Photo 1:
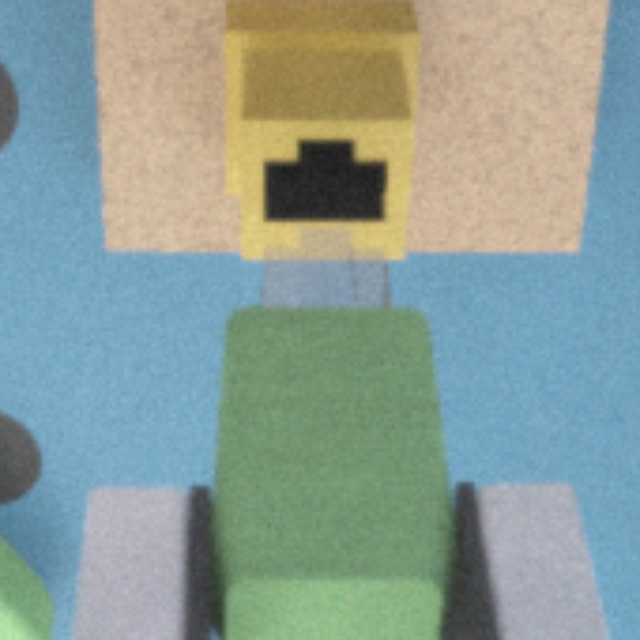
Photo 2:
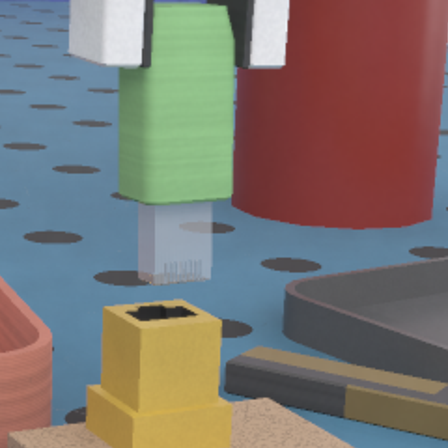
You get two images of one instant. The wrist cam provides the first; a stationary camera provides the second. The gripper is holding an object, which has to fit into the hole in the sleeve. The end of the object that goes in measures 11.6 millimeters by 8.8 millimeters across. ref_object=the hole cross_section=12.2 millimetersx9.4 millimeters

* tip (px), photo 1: (323, 275)
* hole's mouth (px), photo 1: (325, 191)
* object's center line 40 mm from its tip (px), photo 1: (330, 556)
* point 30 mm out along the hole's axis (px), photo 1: (336, 375)
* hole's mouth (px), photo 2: (161, 313)
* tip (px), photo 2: (174, 279)
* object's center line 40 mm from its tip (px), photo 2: (176, 55)
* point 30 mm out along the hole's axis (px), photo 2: (167, 152)
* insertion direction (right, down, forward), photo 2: [-0.05, 0.95, 0.31]
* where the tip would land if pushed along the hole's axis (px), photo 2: (172, 320)
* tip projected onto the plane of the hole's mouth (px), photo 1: (321, 233)
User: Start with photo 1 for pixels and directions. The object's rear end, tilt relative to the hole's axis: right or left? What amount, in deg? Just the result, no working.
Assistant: left, 1 deg
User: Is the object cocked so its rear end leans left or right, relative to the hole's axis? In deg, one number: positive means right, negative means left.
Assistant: -1
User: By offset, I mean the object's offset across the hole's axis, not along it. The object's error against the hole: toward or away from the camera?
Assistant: Away
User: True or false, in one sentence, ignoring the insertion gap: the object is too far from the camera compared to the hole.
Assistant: True, it is too far from the camera.
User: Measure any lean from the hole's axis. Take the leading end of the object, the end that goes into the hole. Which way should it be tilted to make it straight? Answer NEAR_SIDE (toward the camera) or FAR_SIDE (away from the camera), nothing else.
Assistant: NEAR_SIDE
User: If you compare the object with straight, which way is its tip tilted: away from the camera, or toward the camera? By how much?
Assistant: Away from the camera, 2 degrees
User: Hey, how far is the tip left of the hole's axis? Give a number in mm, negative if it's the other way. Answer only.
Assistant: 1
